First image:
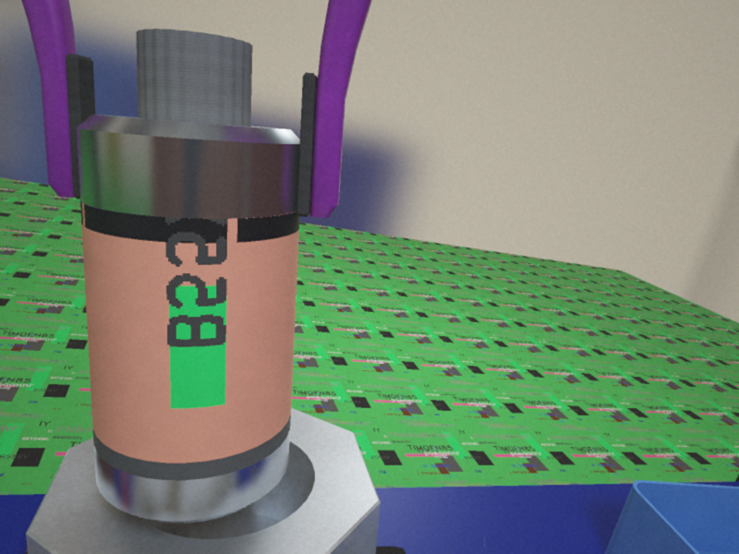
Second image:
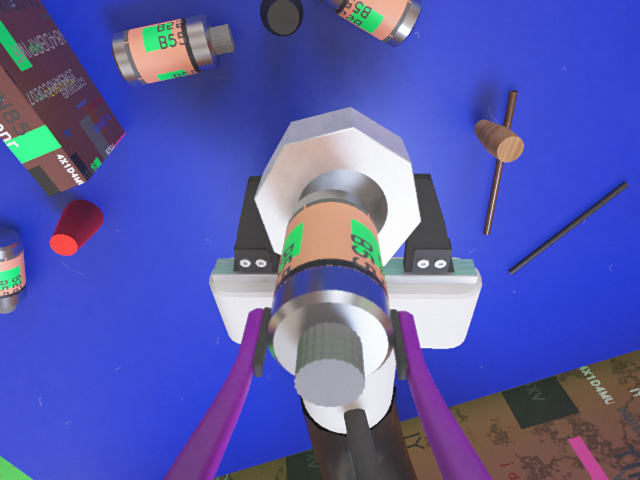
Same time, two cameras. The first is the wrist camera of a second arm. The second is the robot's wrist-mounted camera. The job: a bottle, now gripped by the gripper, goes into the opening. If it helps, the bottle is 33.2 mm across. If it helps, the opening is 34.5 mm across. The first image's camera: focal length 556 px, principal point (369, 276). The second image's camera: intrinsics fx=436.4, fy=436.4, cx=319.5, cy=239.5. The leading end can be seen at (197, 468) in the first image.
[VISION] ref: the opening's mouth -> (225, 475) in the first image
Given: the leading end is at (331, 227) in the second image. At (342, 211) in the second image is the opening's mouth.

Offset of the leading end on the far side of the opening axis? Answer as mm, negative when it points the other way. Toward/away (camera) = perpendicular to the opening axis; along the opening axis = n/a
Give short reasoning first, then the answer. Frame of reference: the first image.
The first image: leading end at (197, 468), opening at (225, 475)
The second image: leading end at (331, 227), opening at (342, 211)
Let g be the gap along the axis, d the offset away from the first image's camera, and s the offset to the right in the first image
s ≈ -5.2 mm
In the first image it looks 1.5 mm out along the axis: 0.83 g + 0.56 d + 0.02 s = 1.5
In the second image it looks 5.6 mm out along the axis: 0.47 g - 0.86 d - 0.2 s = 5.6
Solving: g = 4.0 mm, d = -3.1 mm
Answer: -3.1
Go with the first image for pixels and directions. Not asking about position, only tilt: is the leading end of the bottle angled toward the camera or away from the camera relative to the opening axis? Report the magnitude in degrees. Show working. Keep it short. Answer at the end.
Leading end at (197, 468)
50 mm back along its center line: (196, 196)
If it were straight, that would be at (196, 196)
The difference has a component of 0.0 px away from the camera
At about 0.82 px/mm, that's 0.0 / 0.82 = 0.0 mm
Its tail end leans asin(0.0 / 50) = 0° that way
Answer: 0°
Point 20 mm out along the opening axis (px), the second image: (343, 239)
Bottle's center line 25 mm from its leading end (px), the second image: (331, 265)
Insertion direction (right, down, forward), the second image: [0.03, -0.52, 0.85]
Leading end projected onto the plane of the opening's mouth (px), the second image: (331, 222)
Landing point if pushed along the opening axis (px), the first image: (197, 488)
